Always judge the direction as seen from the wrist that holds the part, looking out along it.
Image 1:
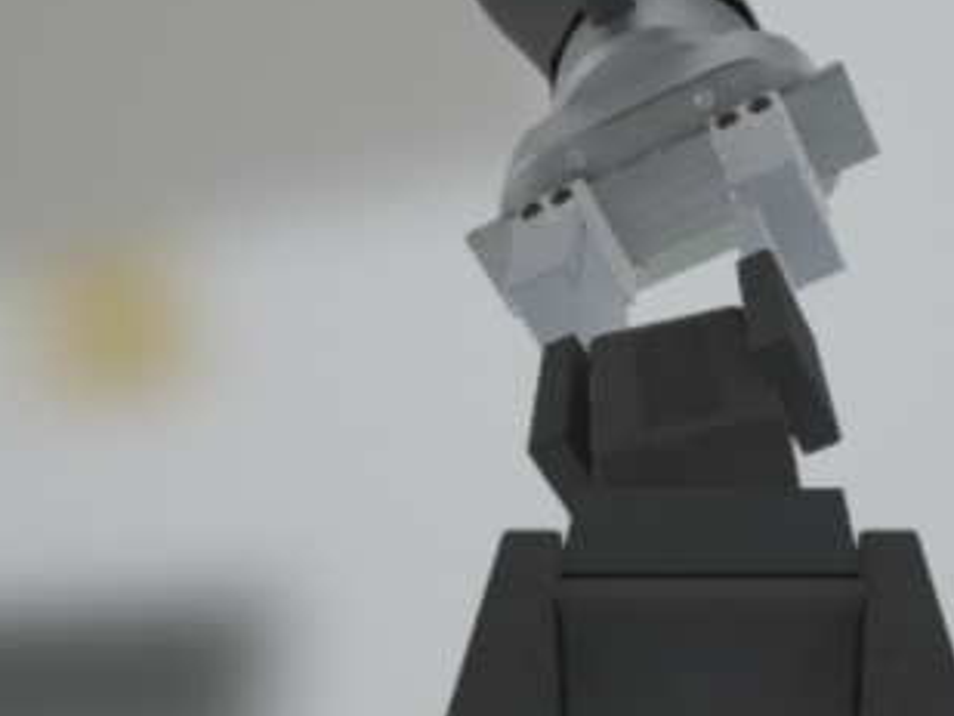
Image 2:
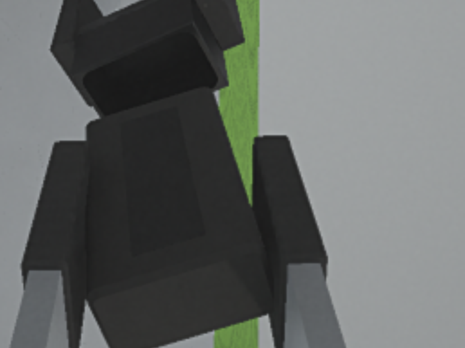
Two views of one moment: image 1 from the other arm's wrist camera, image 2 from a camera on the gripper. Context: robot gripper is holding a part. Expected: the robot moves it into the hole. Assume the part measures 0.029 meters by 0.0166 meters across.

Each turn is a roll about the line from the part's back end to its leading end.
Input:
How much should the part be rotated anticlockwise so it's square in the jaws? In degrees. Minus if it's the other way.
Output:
-14
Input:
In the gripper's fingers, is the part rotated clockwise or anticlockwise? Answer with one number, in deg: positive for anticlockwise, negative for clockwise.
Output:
14
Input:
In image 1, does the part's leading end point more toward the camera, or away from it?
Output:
toward
